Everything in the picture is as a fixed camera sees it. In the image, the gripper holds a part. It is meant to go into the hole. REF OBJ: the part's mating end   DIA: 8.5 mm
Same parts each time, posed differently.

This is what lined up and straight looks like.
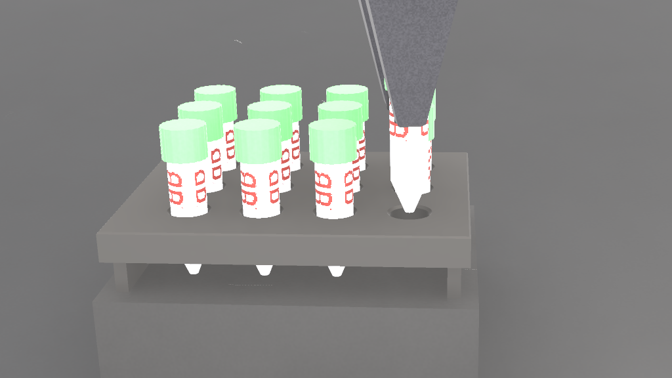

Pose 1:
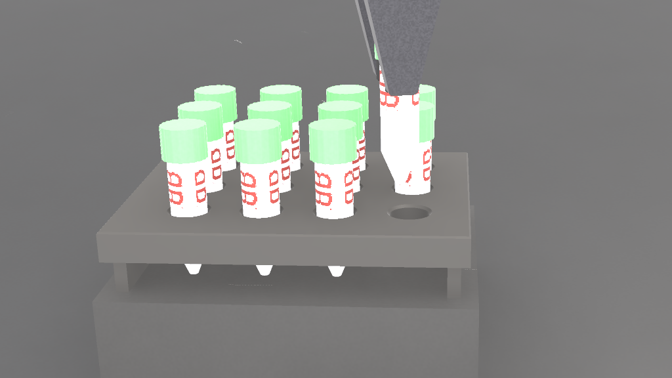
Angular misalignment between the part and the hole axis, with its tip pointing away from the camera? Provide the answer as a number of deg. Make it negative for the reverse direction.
0
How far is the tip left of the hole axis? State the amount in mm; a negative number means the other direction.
2.0
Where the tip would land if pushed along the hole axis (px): x=400, y=212

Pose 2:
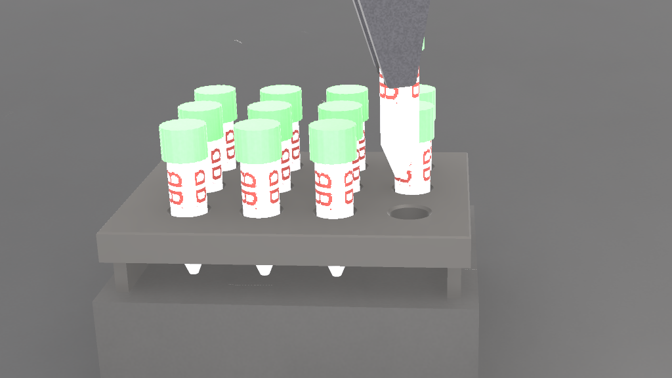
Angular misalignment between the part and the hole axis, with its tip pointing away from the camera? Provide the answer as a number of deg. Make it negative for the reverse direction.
-1
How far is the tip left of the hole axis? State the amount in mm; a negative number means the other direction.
2.1
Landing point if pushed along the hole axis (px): x=400, y=214

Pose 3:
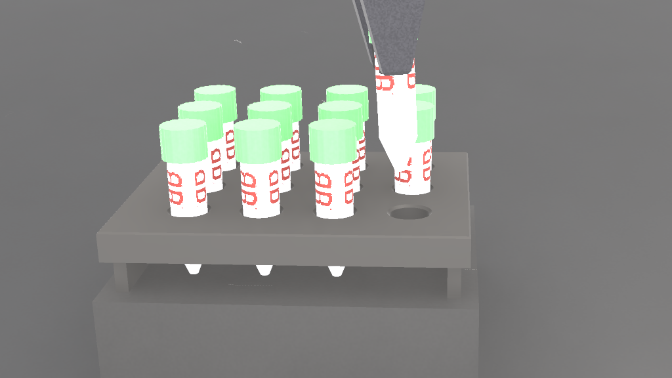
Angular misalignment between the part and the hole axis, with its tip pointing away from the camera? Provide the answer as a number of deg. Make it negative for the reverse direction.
-6
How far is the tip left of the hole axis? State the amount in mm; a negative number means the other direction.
2.1
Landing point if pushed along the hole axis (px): x=400, y=214

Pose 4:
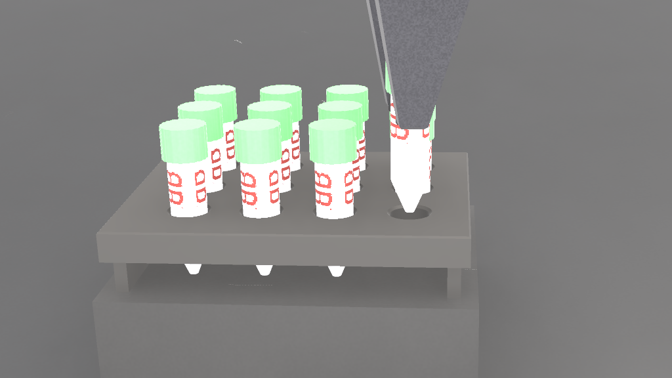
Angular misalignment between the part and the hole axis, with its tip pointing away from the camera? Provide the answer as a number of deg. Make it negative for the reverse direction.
3
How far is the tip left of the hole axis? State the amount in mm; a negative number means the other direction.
0.0
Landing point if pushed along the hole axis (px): x=409, y=211

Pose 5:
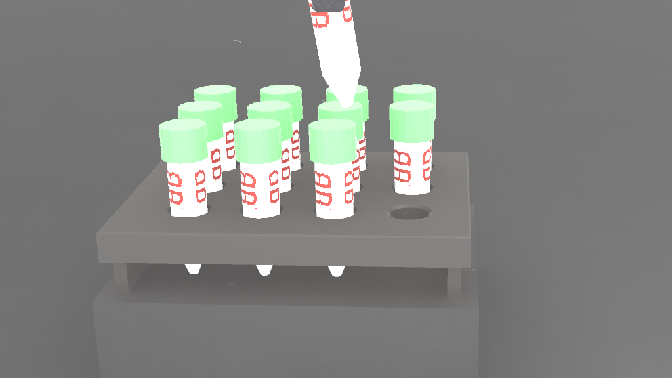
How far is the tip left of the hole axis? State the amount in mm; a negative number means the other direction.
13.5
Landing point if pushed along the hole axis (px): x=350, y=215

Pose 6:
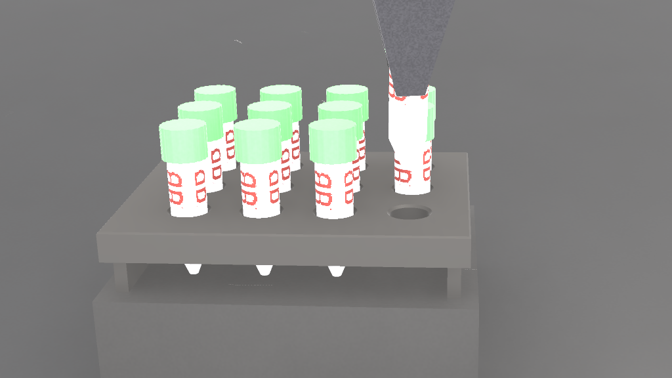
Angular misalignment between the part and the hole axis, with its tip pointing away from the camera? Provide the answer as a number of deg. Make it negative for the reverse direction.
12
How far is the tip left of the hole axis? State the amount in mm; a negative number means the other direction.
0.6
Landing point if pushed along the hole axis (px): x=407, y=208
